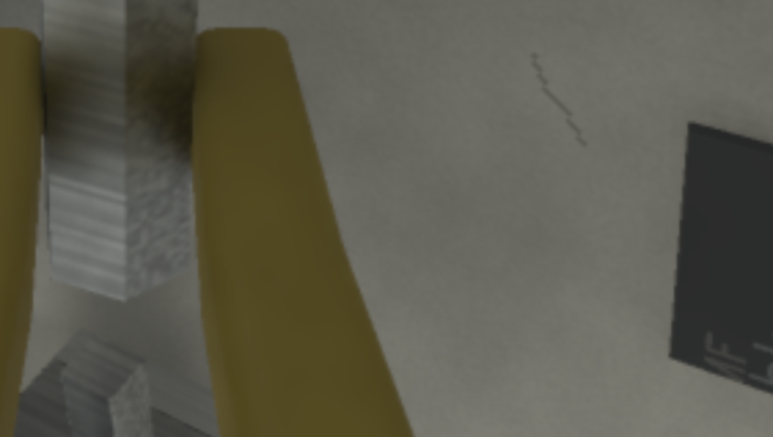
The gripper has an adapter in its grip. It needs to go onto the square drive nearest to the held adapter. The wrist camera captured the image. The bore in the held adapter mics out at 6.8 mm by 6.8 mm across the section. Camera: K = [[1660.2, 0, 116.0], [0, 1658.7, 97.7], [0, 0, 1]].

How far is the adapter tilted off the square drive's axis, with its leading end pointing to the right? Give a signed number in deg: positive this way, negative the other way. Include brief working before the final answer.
Leading end at (116, 251)
20 mm back along its center line: (116, 81)
If it were straight, that would be at (97, 94)
The difference has a component of 20.6 px to the right
At about 11.14 px/mm, that's 20.6 / 11.14 = 1.8 mm
Its rear end leans asin(1.8 / 20) = 5° that way, so its leading end points to the left
=> -5
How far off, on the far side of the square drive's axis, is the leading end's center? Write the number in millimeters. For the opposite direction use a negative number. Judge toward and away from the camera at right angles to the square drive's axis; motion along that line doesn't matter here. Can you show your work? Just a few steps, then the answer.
Leading end at (116, 251), square drive at (103, 365)
Gap along the axis ≈ 12.9 mm
Pushed straight on, it lands at (127, 339)
Its miss has a component of 23.3 px further from the camera
Scale that way ≈ 7.51 px/mm
Offset = 23.3 / 7.51 = 3.1 mm
=> +3.1
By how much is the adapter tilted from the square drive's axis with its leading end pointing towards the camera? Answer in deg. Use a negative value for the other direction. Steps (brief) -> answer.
If it were straight, the adapter would be seen about 44° from end-on
It's seen about 50° from end-on
Its rear end leans 50 - 44 = 6° further from the camera, so its leading end points nearer to the camera
=> +6
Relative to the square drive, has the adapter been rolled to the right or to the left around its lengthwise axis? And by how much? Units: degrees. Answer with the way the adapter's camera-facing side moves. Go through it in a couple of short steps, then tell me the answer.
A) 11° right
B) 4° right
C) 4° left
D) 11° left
Across its leading end, its midline runs from (51, 231) to (184, 271)
Matched to the square drive, that would run from (58, 224) to (177, 279)
So it's rolled about 11° to the right
=> A
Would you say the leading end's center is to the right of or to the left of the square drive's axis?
right
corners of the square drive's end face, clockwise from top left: (95, 332), (146, 357), (110, 399), (59, 374)
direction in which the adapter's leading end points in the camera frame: [0.00, 0.82, 0.58]
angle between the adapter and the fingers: 90°
